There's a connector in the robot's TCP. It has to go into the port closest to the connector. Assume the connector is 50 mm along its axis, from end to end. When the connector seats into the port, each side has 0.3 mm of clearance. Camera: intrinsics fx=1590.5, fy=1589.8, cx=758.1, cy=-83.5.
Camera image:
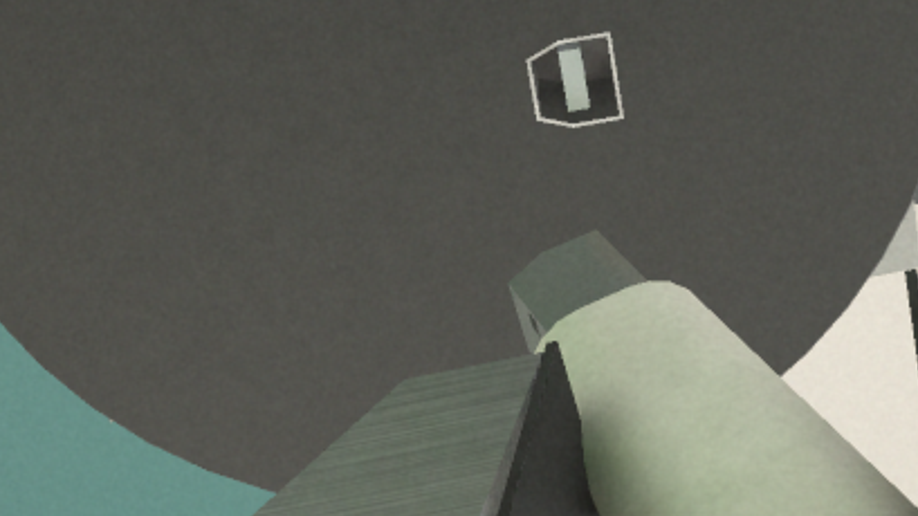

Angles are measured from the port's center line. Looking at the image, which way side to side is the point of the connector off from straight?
Left

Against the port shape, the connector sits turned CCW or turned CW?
CCW

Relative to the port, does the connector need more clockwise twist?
Yes.

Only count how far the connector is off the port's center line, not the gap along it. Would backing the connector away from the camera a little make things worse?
Yes

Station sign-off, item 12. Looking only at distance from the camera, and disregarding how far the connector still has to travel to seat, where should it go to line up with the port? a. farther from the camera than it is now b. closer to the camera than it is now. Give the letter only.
b

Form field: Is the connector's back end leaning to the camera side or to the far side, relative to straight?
The back end leans 2° to the camera side.

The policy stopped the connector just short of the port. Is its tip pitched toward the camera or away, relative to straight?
Its tip is pitched away from the camera.

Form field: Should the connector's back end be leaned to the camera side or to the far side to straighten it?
The back end should be leaned 2° to the far side.

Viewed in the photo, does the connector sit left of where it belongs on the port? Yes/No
Yes

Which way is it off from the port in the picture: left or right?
Left
